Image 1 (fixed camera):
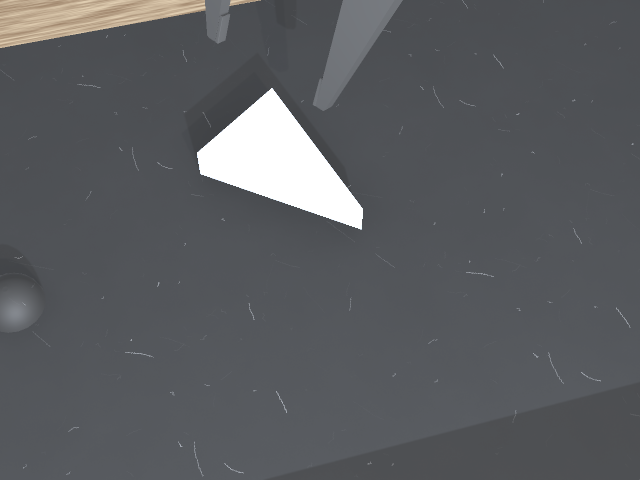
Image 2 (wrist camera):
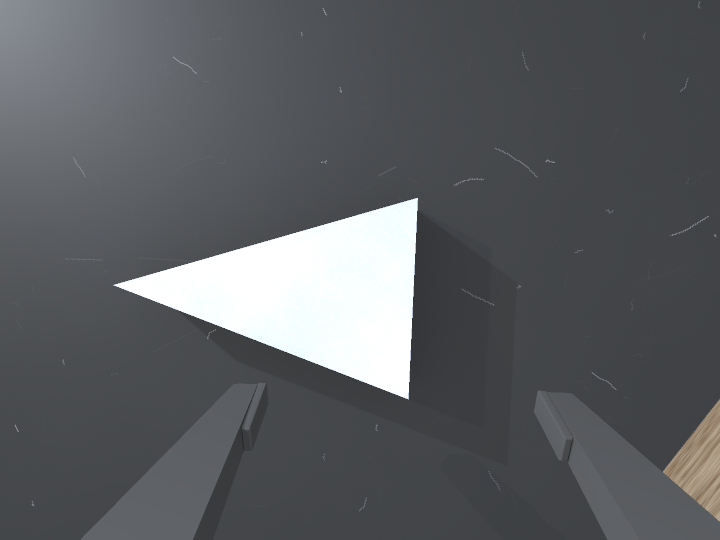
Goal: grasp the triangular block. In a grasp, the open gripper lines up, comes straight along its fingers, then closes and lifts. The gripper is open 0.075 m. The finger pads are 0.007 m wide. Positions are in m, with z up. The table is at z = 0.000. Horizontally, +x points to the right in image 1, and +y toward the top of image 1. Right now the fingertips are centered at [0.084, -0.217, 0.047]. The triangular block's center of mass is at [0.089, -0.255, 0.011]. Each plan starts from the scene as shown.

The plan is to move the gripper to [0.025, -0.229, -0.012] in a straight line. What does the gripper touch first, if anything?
The triangular block

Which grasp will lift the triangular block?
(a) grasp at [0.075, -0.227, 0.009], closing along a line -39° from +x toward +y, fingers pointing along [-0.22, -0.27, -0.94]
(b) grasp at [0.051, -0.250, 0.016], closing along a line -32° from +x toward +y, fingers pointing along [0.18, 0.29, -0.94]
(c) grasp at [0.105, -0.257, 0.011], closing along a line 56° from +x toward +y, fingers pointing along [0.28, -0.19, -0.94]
(c)

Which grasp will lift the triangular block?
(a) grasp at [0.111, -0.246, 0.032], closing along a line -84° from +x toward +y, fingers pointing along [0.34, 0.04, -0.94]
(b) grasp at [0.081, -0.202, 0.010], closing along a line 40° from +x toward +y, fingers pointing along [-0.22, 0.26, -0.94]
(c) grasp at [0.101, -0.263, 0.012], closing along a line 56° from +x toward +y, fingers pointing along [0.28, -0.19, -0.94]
(c)

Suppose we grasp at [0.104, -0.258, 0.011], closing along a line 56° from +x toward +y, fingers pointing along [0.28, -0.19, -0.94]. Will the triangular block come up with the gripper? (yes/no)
yes
